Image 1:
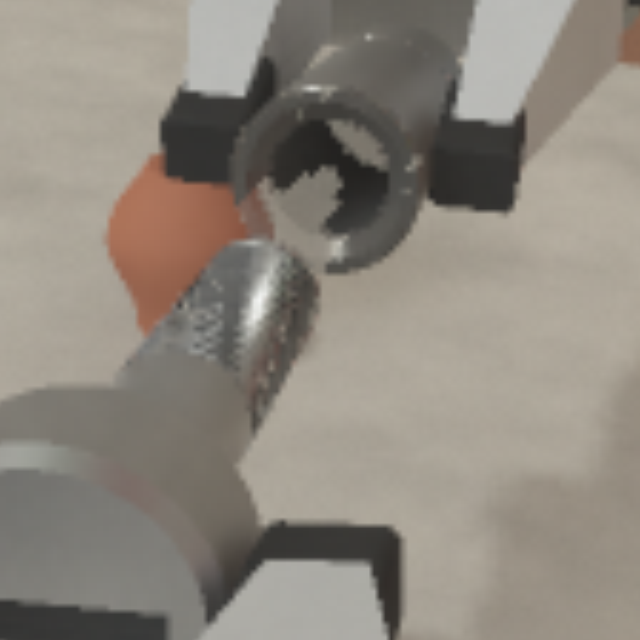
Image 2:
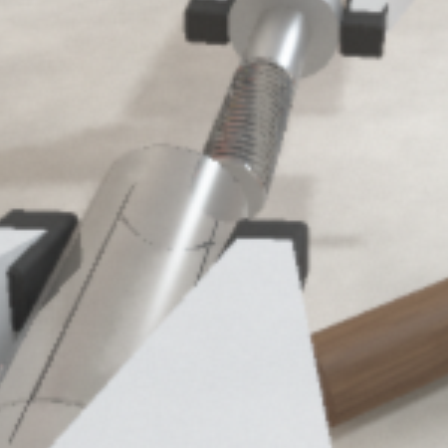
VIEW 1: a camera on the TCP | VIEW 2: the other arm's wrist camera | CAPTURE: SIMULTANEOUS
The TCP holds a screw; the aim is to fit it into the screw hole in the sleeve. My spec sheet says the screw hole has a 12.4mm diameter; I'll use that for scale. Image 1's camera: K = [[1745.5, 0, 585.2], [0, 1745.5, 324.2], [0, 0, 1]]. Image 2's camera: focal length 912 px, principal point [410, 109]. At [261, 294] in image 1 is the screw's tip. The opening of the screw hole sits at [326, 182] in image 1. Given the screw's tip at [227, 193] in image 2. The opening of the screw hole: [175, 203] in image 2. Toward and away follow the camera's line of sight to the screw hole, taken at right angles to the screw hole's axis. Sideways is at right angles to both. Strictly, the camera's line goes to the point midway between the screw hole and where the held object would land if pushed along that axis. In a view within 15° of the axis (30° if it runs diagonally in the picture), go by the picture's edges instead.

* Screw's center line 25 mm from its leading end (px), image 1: [201, 384]
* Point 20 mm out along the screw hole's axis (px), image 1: [289, 225]
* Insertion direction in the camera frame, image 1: [0.02, -0.28, 0.96]
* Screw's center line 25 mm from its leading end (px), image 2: [256, 109]
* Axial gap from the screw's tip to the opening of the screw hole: 13.5 mm
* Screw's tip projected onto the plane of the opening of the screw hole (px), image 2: [207, 254]
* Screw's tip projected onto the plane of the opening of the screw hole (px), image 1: [288, 260]
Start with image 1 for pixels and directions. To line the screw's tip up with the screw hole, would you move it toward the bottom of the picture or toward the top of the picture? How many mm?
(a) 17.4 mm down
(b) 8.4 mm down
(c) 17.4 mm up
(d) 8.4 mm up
d
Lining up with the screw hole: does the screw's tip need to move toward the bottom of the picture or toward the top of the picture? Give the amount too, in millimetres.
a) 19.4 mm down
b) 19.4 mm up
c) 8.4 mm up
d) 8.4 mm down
c
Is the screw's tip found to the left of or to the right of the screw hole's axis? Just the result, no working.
Left
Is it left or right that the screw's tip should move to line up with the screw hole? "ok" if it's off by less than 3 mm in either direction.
Right
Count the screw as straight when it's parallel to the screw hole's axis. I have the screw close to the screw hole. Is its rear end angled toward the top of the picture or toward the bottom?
Bottom
